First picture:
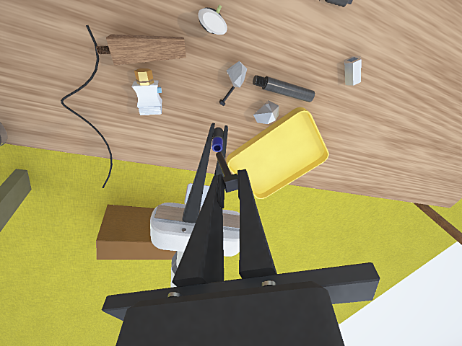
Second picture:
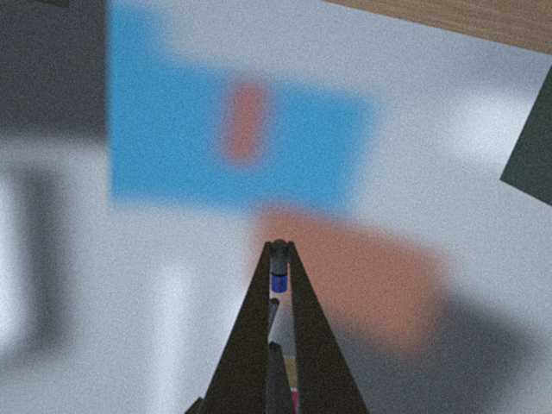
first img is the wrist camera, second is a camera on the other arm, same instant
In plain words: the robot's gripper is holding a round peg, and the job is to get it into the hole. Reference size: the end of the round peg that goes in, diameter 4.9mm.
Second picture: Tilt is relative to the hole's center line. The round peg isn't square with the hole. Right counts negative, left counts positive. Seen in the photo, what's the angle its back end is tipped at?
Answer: 14°

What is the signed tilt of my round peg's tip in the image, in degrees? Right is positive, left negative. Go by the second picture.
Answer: 14°

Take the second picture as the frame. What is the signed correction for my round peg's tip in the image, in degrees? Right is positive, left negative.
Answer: -14°

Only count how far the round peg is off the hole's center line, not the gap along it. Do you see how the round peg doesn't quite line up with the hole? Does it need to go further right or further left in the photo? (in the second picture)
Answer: It needs to go further right.

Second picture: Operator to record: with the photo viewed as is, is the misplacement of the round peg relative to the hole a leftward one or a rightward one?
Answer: Leftward

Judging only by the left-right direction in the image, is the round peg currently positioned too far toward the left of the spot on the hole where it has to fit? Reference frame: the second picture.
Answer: Yes

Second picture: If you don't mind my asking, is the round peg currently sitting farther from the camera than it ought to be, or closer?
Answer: closer

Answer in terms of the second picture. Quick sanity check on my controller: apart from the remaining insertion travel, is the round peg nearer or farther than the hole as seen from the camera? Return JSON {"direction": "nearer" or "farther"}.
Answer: {"direction": "nearer"}
